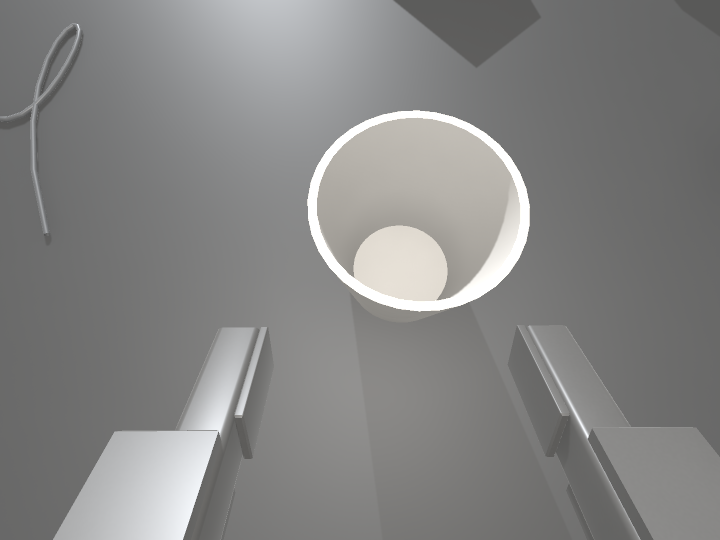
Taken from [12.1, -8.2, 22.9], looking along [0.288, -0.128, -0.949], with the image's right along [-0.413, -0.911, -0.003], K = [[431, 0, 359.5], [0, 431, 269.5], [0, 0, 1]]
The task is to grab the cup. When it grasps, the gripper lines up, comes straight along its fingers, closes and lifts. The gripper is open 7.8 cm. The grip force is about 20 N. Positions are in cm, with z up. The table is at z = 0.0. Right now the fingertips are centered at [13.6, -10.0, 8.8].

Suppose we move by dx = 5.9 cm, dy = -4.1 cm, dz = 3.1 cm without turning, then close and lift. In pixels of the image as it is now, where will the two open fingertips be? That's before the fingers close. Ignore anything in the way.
[307, 102] and [561, 100]

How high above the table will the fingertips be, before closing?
11.9 cm

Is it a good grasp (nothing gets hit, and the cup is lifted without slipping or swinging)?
No

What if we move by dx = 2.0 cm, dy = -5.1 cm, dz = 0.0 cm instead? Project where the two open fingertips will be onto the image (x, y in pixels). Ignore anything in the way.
[385, 235] and [606, 234]

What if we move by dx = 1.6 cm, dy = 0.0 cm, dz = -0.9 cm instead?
[260, 309] and [480, 308]

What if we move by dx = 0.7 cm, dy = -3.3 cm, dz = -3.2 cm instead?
[356, 308] and [546, 307]

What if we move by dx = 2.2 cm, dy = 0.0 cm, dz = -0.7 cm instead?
[253, 292] and [473, 291]

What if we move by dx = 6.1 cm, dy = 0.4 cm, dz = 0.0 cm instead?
[202, 197] and [416, 195]

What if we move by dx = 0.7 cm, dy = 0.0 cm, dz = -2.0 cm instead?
[275, 337] and [483, 335]

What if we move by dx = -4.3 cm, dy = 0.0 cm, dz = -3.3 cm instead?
[331, 466] and [543, 464]

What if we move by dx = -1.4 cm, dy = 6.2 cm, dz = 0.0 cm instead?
[91, 475] and [354, 473]
